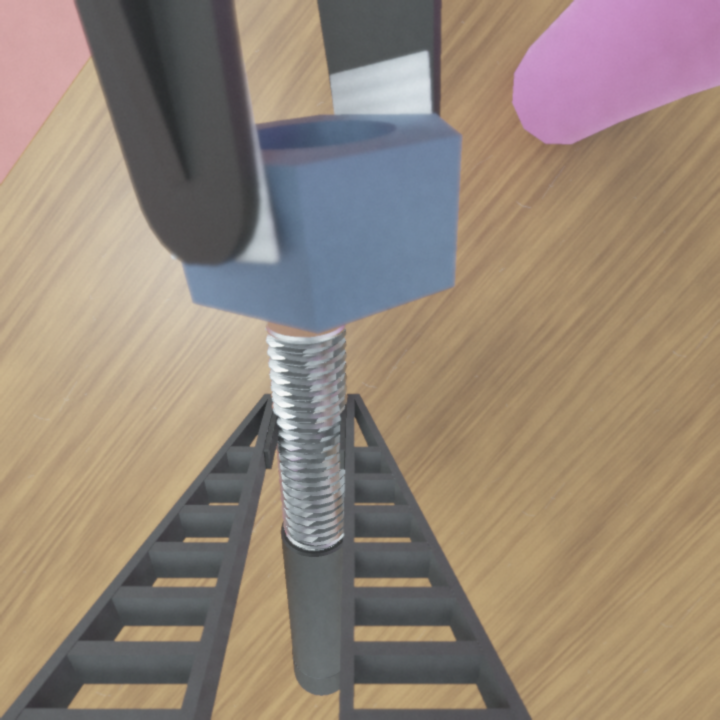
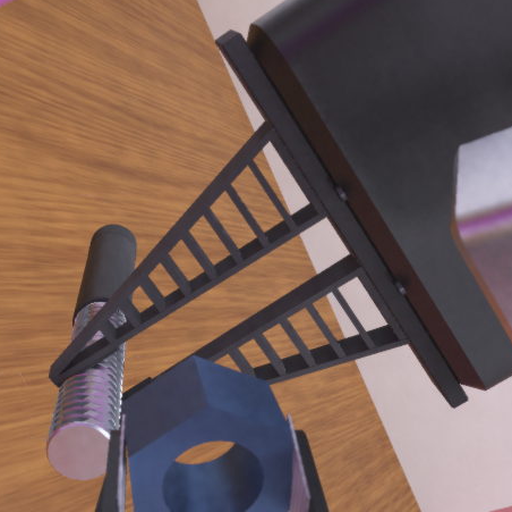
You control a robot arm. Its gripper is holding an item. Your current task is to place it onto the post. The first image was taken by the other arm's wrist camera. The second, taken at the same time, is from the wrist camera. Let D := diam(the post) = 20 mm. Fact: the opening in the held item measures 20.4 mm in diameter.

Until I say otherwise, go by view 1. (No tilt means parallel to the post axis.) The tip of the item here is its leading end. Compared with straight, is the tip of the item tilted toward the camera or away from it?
The tip is tilted 5° away from the camera.
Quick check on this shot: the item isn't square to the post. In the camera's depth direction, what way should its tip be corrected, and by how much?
Toward the camera, 5°
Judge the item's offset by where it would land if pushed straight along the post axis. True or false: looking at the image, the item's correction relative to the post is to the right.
False
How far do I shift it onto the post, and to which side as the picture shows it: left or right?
4.0 mm to the left
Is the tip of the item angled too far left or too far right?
Too far right
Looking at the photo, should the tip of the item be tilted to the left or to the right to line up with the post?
To the left.
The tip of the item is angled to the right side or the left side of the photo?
It is angled to the right side.
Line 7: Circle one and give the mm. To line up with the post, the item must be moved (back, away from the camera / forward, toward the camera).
Back, away from the camera, 41.9 mm
